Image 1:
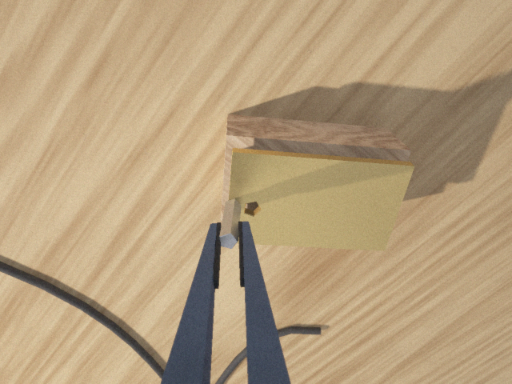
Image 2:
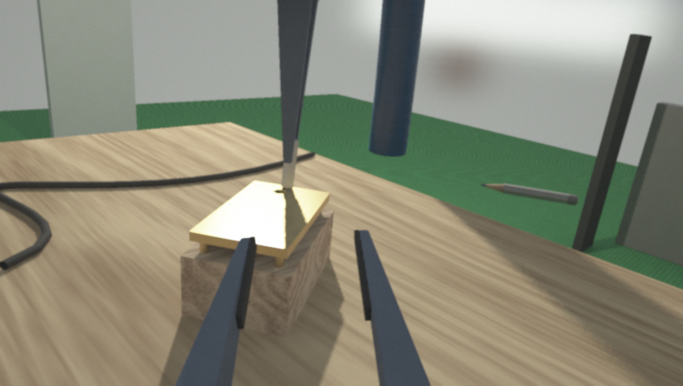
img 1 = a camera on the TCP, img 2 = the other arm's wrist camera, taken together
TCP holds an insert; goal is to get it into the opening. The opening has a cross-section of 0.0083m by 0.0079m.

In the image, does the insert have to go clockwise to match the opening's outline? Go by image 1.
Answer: Yes.
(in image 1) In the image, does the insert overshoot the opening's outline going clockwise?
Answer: No.
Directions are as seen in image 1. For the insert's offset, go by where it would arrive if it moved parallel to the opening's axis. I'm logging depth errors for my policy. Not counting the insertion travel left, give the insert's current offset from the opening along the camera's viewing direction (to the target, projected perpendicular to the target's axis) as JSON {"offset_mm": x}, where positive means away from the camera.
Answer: {"offset_mm": -2.8}
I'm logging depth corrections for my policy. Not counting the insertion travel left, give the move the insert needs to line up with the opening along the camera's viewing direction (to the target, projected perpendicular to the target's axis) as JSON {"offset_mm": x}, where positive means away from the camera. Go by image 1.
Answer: {"offset_mm": 2.8}
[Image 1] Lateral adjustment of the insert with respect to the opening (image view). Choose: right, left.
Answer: Right
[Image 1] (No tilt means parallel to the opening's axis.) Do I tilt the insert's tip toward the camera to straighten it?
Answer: Yes.
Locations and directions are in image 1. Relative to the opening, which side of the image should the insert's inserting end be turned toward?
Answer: Left
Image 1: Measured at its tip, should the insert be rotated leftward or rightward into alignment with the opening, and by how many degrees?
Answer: Leftward, 3°
